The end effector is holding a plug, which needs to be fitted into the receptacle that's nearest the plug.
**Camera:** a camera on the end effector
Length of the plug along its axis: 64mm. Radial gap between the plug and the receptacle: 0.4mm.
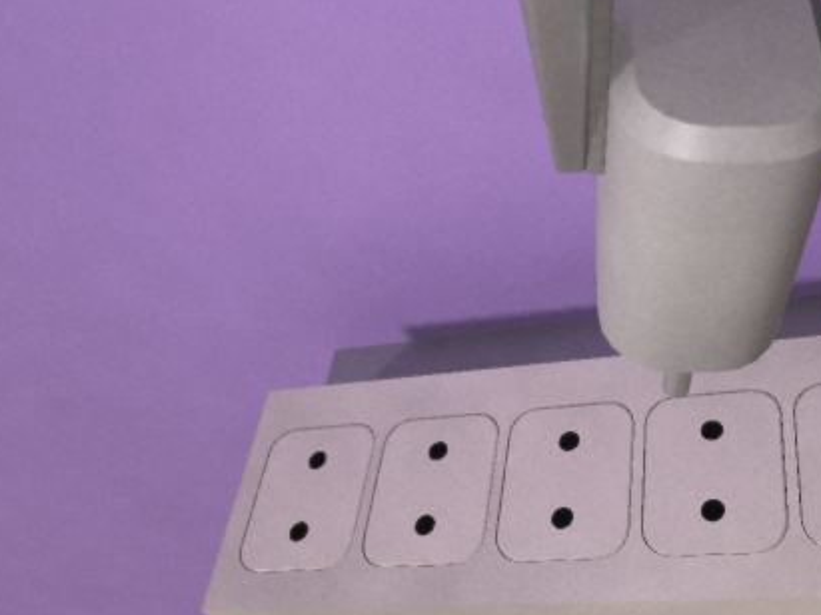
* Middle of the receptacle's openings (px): (712, 469)
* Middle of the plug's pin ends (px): (671, 338)
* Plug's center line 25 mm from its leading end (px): (687, 243)
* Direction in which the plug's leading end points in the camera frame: [0.00, 0.60, 0.80]
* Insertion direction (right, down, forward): [0.30, 0.60, 0.74]
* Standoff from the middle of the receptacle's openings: 5.99 cm
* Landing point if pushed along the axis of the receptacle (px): (733, 494)

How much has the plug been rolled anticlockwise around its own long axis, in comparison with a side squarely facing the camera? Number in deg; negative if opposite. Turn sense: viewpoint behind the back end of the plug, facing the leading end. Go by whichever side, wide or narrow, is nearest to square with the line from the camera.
12

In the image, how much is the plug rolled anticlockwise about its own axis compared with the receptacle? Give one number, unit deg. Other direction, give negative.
5

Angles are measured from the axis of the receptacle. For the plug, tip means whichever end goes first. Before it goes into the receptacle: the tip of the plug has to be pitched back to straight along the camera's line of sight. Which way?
Toward the lens

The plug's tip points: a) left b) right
a

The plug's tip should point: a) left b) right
b

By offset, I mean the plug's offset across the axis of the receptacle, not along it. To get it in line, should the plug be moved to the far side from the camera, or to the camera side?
To the far side from the camera, 7.4 mm.

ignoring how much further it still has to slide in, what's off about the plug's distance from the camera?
it's too close
